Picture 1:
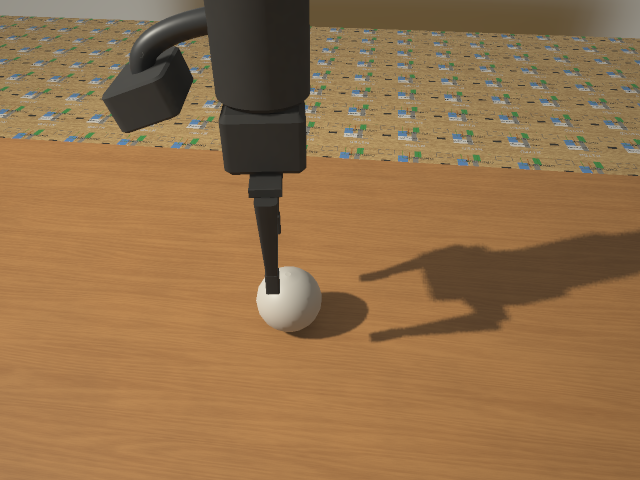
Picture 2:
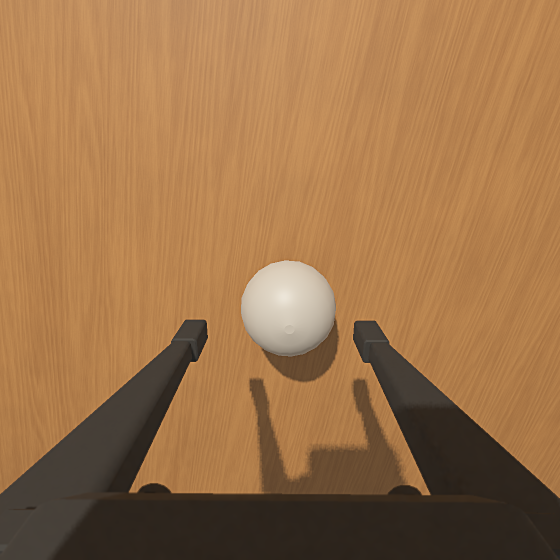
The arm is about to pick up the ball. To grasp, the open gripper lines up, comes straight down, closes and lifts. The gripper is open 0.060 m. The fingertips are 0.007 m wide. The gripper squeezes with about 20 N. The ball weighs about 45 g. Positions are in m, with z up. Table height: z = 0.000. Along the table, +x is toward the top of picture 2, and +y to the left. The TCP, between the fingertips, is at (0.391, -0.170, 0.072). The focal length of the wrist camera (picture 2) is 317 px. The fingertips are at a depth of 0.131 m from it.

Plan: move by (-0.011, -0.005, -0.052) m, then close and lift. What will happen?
It's held firmly, and lifts cleanly.
